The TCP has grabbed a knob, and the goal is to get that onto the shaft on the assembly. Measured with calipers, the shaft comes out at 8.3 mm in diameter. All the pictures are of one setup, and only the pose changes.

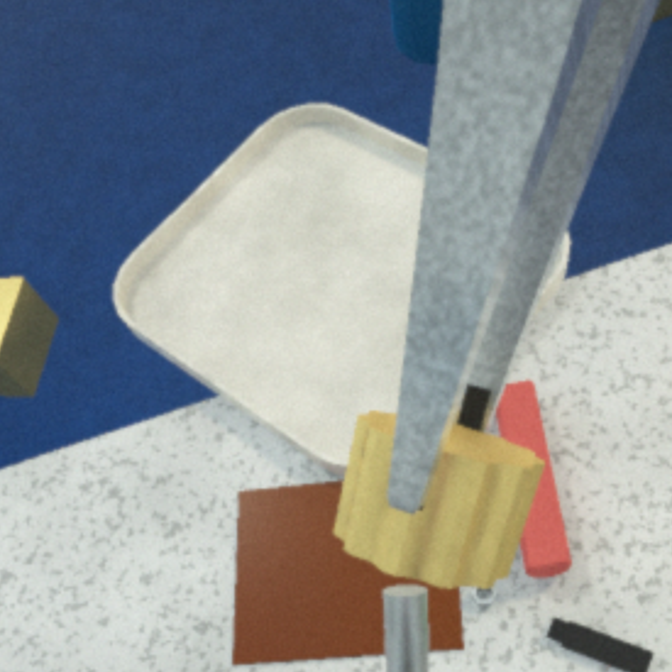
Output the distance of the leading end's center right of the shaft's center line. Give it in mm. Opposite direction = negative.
3

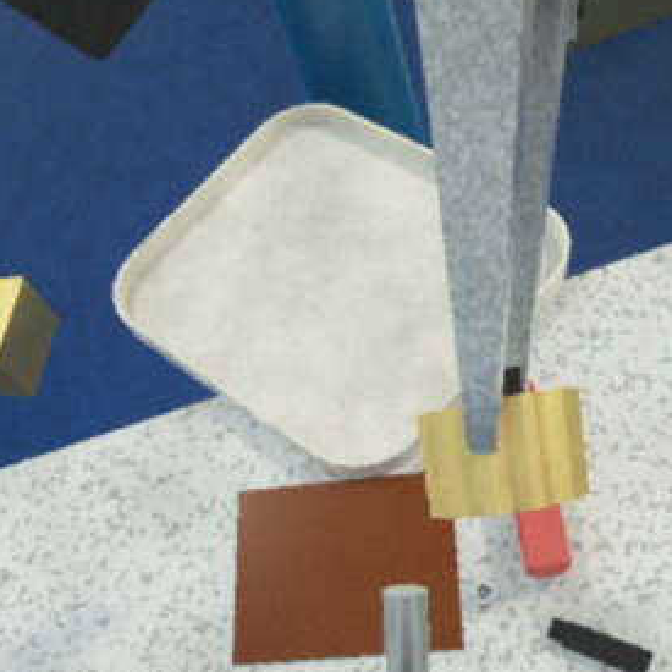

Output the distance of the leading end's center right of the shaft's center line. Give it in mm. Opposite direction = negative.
20

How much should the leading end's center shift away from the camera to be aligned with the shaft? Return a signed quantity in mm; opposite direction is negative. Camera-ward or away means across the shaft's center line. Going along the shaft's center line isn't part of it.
-22

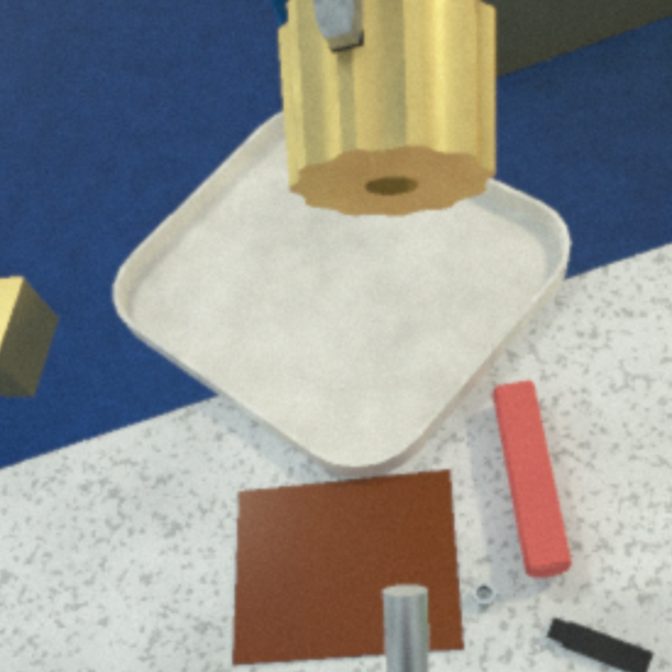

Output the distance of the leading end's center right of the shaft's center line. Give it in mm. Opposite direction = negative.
0

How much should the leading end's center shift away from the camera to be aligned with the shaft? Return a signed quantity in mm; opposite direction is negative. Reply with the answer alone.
0

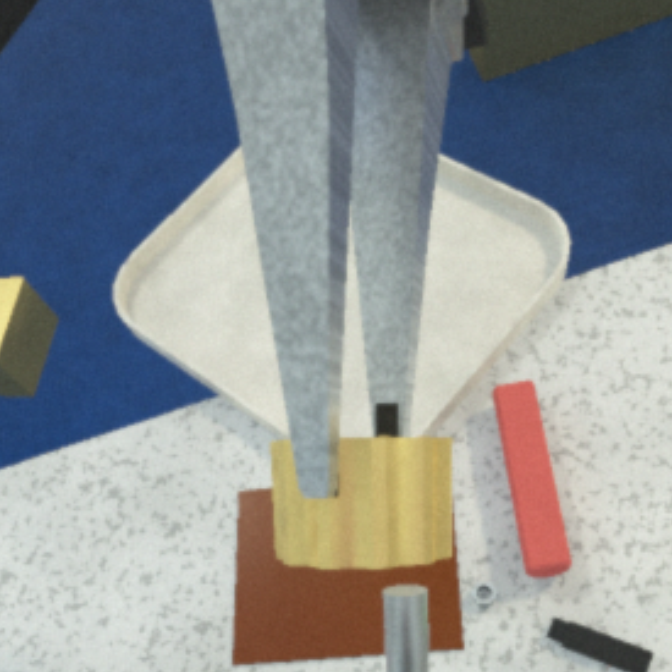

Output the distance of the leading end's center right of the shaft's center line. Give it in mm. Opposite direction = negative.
-7

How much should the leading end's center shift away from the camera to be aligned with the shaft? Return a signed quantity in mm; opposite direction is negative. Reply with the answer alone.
-2

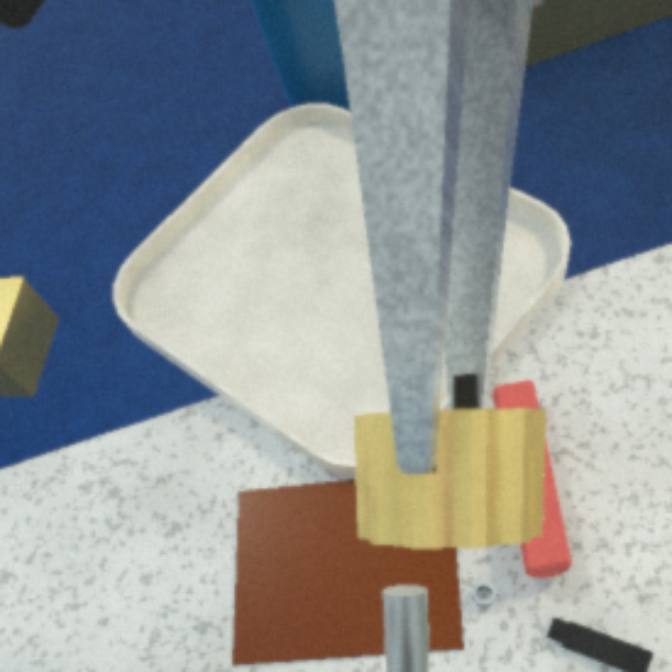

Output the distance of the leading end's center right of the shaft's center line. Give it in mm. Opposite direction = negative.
8

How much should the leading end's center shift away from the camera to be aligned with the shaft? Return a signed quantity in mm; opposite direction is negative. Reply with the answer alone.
1

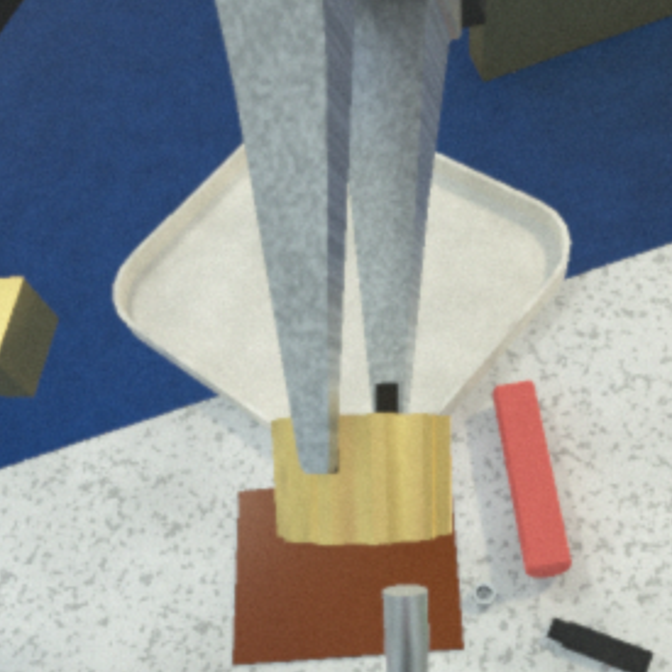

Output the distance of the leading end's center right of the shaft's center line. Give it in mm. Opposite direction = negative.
-7

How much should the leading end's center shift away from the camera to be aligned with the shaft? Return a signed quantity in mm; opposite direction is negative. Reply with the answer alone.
-5

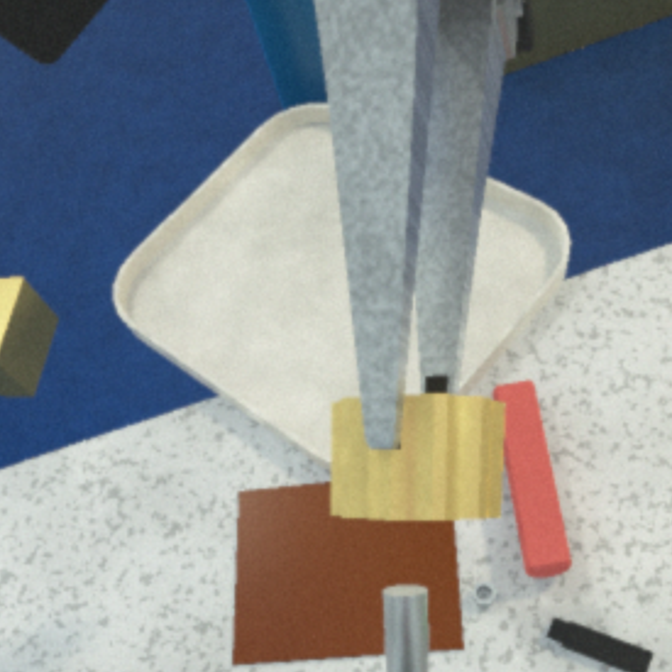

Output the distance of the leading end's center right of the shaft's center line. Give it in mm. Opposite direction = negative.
2

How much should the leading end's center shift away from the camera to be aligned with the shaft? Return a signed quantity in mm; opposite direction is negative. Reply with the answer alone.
-9

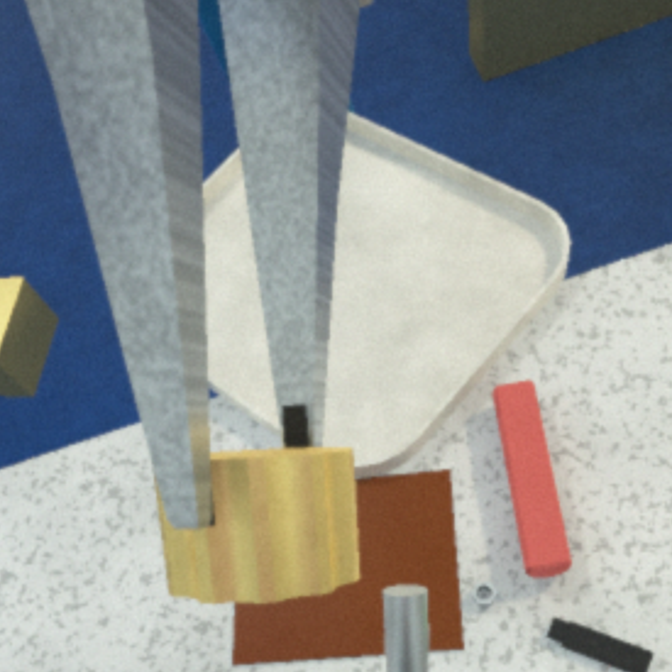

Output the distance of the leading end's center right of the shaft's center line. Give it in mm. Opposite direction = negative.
-25

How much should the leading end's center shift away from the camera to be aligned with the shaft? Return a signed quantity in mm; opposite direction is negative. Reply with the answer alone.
7
